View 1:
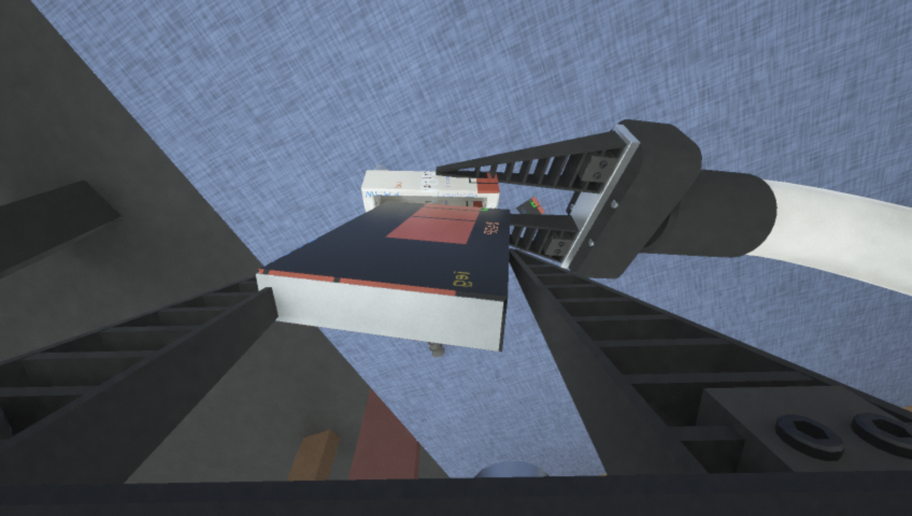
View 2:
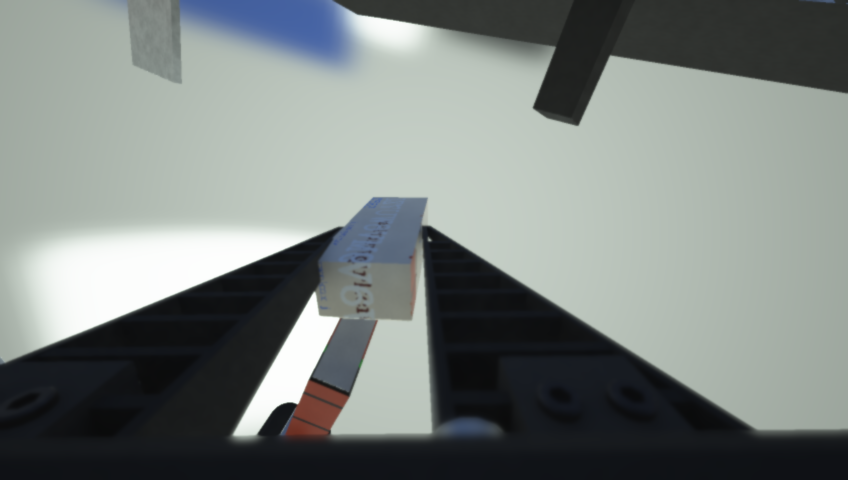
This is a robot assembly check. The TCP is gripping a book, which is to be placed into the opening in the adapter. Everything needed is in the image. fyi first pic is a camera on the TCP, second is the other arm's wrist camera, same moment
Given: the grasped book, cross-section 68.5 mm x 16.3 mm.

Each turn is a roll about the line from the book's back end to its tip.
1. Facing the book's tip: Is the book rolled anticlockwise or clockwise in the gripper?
Anticlockwise
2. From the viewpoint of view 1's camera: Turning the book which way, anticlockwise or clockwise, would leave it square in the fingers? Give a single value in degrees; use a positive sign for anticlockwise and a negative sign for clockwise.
3.5
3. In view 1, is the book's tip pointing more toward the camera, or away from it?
Away
